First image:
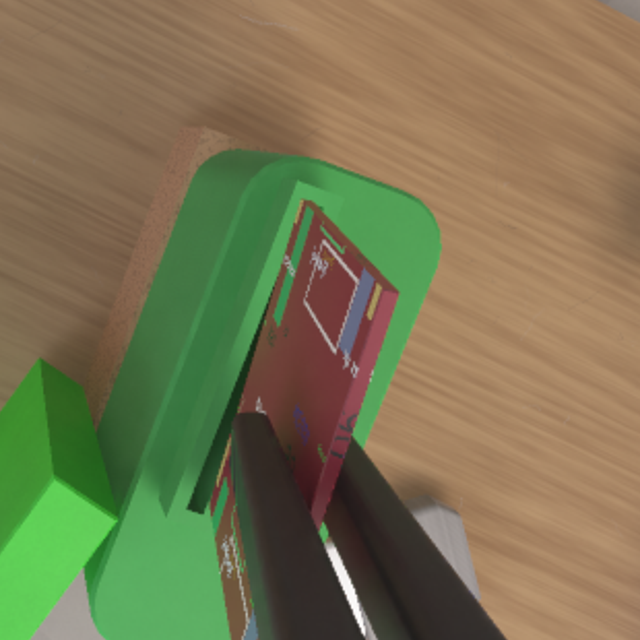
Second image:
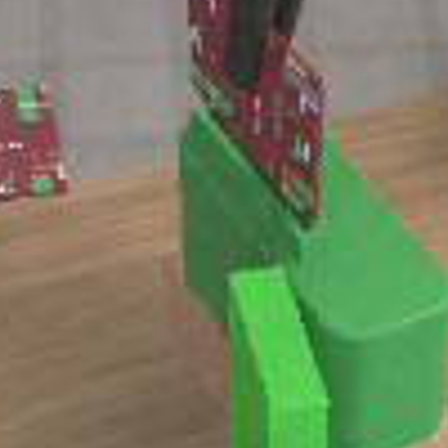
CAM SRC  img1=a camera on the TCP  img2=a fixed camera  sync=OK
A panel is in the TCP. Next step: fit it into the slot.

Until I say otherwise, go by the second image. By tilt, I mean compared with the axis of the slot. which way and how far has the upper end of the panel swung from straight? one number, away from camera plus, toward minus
-9.8°
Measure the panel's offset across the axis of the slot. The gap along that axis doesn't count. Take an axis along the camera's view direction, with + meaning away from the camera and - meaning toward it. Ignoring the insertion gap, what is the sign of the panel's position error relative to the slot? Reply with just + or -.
+
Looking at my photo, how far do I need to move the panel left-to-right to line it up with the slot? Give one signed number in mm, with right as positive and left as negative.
+1 mm
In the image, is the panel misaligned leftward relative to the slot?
Yes
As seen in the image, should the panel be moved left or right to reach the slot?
Right
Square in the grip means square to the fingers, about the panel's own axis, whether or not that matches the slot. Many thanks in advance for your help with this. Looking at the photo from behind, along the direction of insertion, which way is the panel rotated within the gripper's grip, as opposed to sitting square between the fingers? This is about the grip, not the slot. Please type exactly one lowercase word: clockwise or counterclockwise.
clockwise
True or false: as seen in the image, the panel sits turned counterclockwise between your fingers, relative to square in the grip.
False
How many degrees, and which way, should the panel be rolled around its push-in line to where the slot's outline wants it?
7.0° clockwise.
